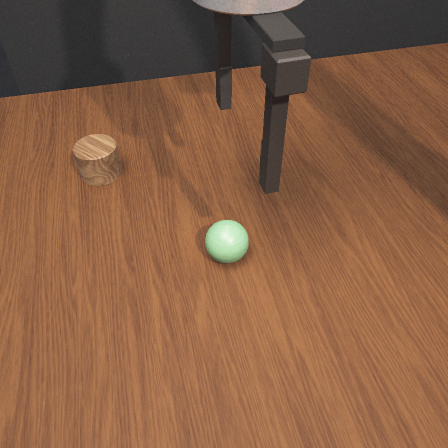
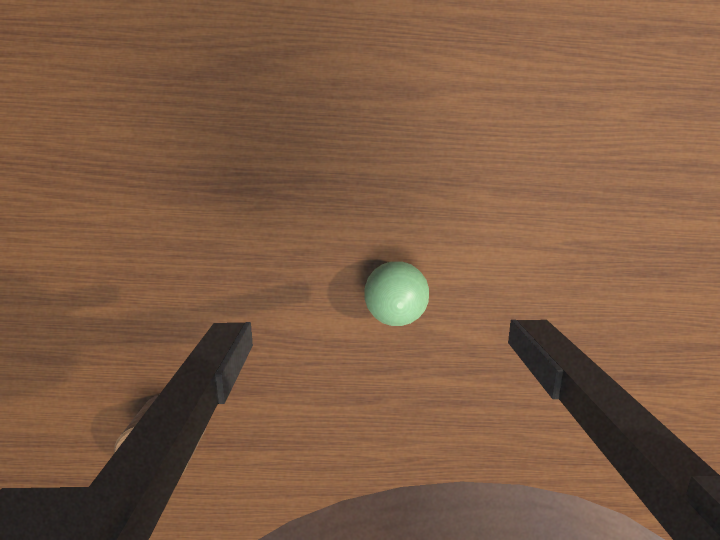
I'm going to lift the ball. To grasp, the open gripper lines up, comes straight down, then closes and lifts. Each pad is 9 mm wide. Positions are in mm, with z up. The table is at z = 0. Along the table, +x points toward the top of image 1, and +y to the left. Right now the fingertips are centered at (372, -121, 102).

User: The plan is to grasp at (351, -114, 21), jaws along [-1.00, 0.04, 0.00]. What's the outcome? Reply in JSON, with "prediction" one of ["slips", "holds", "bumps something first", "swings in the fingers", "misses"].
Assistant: {"prediction": "holds"}
